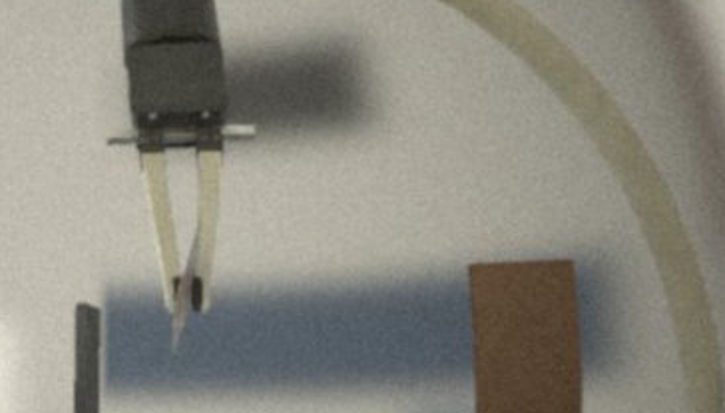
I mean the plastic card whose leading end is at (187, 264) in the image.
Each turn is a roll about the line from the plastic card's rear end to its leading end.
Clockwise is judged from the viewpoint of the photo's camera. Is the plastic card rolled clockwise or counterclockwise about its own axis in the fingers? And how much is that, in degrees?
clockwise, 17.6°
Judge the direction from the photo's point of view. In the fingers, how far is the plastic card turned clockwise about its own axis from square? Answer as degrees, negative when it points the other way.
17.6
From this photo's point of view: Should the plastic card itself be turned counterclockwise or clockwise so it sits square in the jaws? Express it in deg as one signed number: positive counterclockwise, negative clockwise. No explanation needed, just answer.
17.6
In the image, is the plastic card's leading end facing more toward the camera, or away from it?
toward
